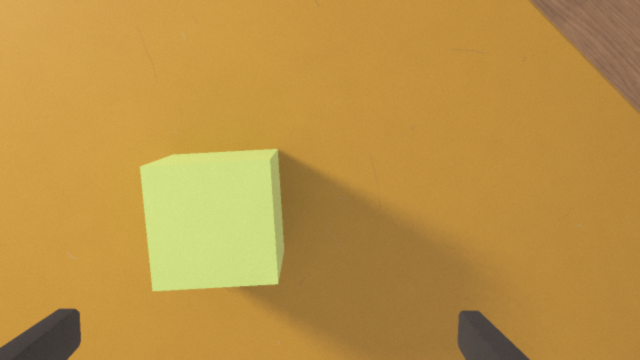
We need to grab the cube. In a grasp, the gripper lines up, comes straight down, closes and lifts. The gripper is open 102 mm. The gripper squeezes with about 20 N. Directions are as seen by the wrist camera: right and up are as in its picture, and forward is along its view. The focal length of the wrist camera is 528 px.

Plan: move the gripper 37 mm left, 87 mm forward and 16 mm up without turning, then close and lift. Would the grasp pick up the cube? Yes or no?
Yes
